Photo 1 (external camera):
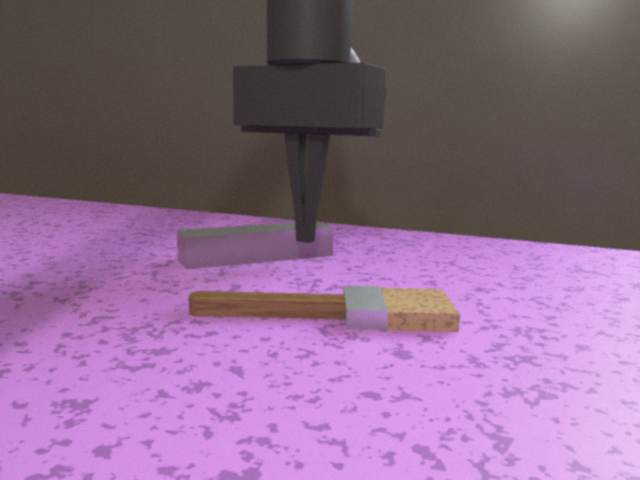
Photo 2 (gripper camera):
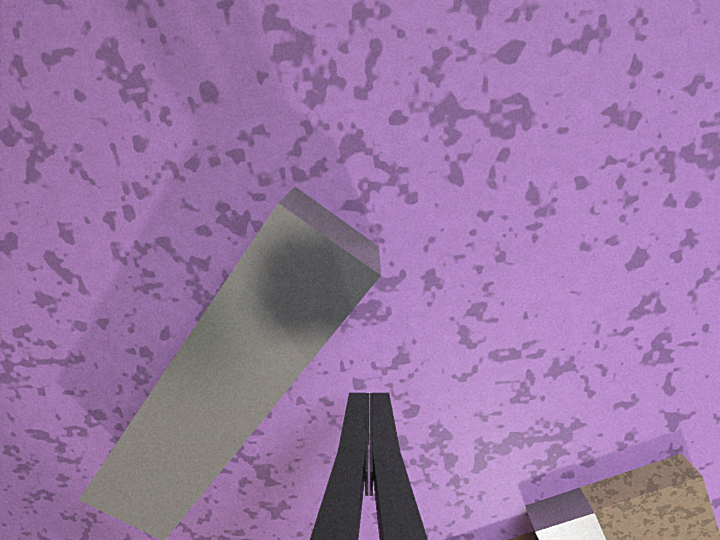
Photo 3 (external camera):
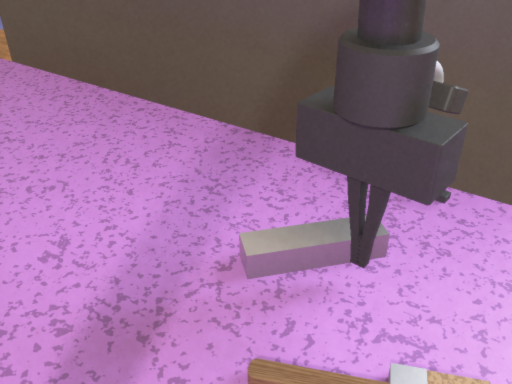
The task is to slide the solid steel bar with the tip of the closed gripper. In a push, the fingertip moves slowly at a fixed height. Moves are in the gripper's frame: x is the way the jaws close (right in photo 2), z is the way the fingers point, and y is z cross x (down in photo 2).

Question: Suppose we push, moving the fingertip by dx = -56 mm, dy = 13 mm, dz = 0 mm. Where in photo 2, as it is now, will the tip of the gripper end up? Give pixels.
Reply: [214, 431]

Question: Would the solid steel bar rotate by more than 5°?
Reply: Yes.

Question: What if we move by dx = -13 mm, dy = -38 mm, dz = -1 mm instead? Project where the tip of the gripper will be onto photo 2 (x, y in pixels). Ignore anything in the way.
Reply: [326, 308]
